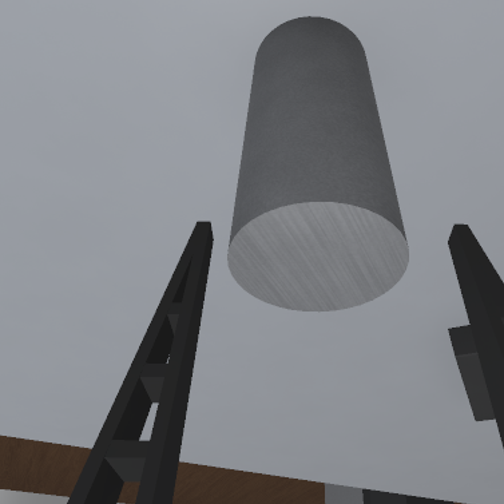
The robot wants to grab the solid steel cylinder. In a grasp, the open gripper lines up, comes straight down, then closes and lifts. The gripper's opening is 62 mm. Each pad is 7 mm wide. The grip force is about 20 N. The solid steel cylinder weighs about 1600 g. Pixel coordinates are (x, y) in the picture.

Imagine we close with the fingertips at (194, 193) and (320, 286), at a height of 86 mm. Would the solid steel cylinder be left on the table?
Yes.
